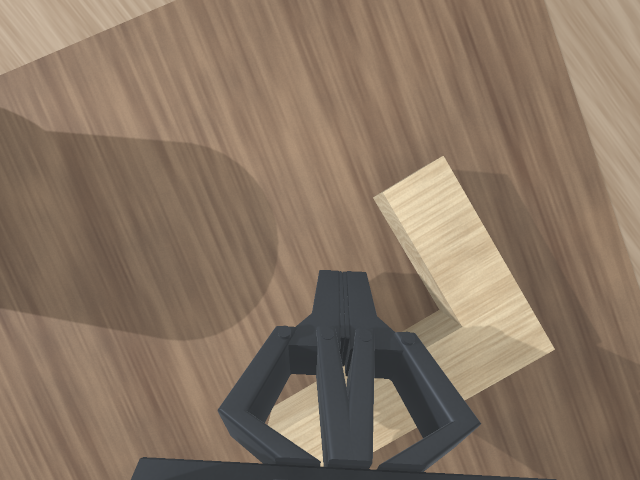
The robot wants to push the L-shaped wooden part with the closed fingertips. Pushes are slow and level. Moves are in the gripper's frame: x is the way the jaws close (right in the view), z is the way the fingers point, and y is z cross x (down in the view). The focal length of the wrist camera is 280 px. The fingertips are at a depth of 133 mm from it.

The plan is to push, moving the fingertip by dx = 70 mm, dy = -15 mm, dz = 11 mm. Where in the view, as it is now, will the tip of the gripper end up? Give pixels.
(493, 254)

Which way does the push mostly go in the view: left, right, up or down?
right

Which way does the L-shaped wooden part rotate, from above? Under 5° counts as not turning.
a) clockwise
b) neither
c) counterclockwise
a
